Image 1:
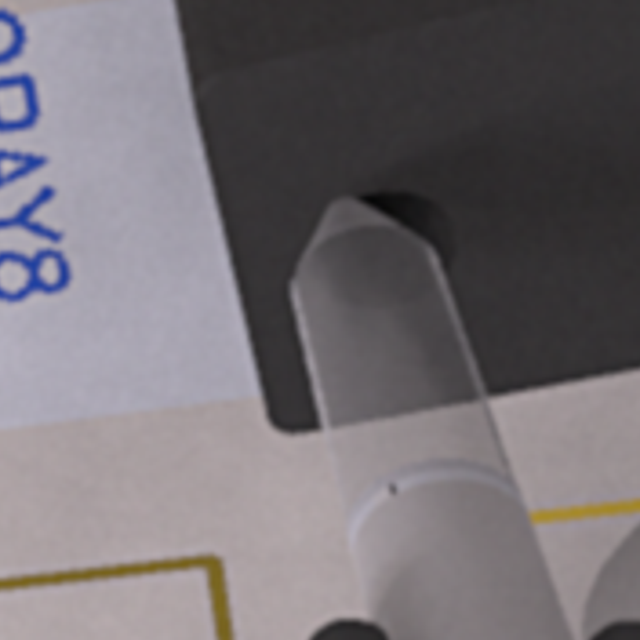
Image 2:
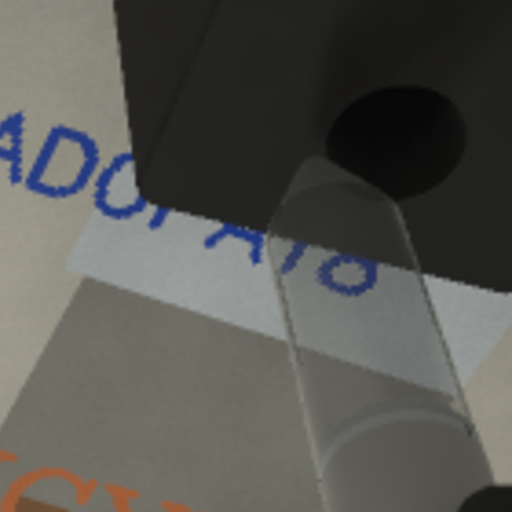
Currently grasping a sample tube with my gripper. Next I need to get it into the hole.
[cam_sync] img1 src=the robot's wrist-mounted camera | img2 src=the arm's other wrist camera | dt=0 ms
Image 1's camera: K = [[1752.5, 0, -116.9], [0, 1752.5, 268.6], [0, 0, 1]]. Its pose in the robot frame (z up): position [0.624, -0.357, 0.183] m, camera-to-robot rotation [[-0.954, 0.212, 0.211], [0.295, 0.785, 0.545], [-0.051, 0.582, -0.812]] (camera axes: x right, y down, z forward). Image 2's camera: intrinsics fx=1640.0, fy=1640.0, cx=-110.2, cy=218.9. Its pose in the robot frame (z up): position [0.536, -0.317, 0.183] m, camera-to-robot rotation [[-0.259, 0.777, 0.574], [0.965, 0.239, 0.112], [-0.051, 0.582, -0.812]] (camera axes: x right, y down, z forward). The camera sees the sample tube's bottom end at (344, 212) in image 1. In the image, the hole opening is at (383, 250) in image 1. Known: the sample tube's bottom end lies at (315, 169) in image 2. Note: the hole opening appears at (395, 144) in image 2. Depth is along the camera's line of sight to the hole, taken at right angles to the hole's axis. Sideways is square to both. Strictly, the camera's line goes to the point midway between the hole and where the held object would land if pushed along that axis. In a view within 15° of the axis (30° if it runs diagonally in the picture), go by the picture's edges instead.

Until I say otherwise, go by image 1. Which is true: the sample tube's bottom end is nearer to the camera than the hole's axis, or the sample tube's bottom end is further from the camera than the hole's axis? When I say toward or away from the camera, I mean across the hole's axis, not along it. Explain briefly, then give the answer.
Image 1: leading end at (344, 212), hole at (383, 250)
Image 2: leading end at (315, 169), hole at (395, 144)
Let g be the gap along the axis, d the offset away from image 1's camera, and s the offset to the right in image 1
s ≈ -2.4 mm
In image 1 it looks -4.5 mm out along the axis: 0.6 g + 0.8 d + 0.01 s = -4.5
In image 2 it looks -8.1 mm across the axis (right is positive): 0.81 d + 0.58 s = -8.1
Solving: g = 3.6 mm, d = -8.3 mm
So: Nearer

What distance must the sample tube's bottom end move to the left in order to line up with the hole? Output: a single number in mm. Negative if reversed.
-2.4

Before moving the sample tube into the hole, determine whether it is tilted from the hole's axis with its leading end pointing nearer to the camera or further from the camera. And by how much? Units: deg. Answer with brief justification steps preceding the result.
Leading end at (344, 212)
50 mm back along its center line: (459, 602)
If it were straight, that would be at (459, 602)
The difference has a component of 0.0 px further from the camera
At about 9.75 px/mm, that's 0.0 / 9.75 = 0.0 mm
Its back end leans asin(0.0 / 50) = 0° that way
So: 0°
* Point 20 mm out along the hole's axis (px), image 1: (424, 379)
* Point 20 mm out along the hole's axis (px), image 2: (438, 262)
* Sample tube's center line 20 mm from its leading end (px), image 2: (350, 291)
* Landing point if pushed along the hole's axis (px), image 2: (309, 150)
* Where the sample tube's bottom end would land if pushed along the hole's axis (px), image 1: (338, 191)

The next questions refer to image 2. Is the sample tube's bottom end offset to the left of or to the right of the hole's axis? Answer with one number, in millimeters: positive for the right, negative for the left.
-8.2

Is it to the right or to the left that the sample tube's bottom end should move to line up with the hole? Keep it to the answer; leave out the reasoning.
Right
